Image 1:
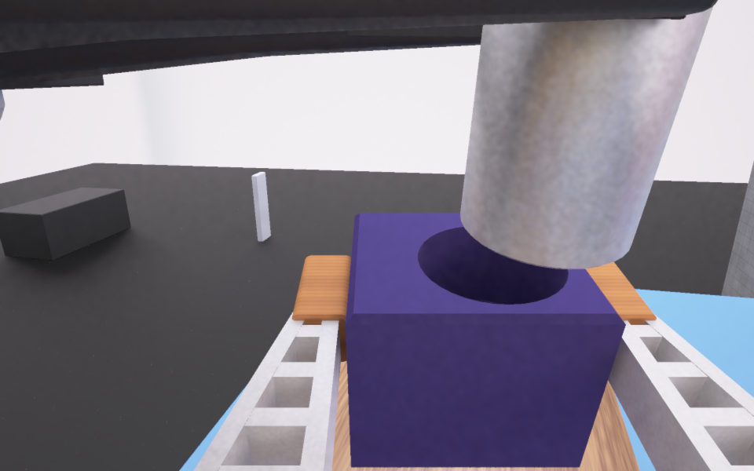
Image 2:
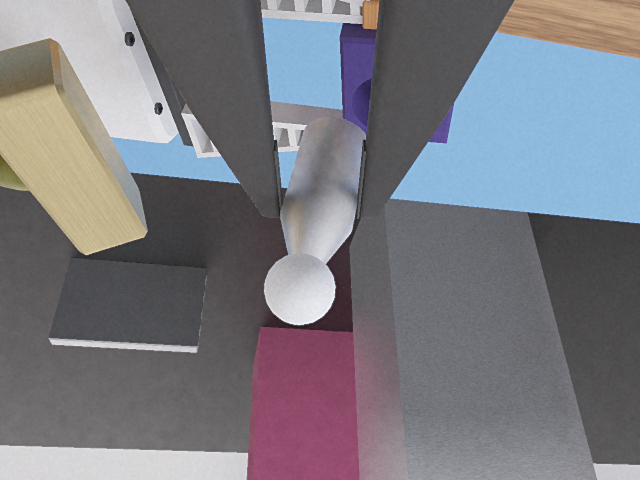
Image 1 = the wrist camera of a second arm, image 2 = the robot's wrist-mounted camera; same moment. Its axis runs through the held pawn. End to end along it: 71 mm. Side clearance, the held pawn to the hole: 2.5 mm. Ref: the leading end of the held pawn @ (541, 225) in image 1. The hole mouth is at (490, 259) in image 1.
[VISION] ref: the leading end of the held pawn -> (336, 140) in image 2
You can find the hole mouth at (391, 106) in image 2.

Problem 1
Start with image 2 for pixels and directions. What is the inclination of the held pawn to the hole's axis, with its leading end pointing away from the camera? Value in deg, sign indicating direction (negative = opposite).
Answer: -1
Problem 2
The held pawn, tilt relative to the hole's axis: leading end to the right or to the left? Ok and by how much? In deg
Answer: 2 degrees right
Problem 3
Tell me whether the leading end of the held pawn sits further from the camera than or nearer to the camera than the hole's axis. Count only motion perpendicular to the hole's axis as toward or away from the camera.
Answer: further
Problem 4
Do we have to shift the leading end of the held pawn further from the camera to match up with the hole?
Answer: no
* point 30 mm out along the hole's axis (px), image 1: (511, 108)
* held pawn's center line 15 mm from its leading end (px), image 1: (563, 126)
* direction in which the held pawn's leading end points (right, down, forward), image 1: [-0.02, 0.86, 0.50]
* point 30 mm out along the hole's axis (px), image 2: (382, 169)
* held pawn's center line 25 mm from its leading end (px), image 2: (322, 196)
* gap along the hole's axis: 17.2 mm
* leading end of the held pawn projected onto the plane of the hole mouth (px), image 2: (342, 105)
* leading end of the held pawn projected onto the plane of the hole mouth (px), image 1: (524, 316)
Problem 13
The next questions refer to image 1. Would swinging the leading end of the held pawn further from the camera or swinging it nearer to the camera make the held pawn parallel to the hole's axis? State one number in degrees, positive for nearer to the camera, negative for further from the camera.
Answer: 1
